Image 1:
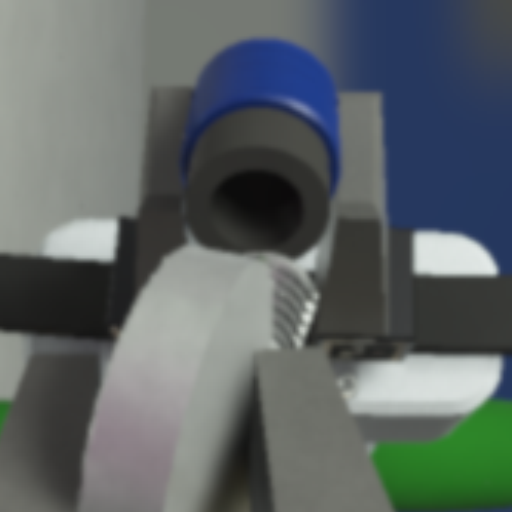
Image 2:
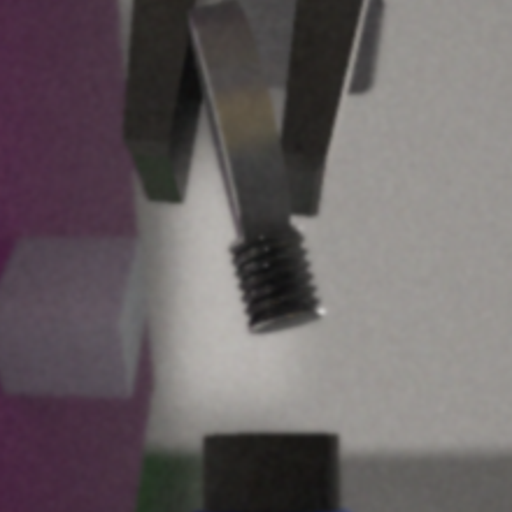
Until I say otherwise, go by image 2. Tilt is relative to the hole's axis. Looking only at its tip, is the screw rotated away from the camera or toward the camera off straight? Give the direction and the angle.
Away from the camera, 4°

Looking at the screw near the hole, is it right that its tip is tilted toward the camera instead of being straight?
No

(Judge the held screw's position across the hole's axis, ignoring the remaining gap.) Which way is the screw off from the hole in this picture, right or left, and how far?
Right, 2 mm

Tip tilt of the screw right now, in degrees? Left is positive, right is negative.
-13°

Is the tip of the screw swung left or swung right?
It's swung right.
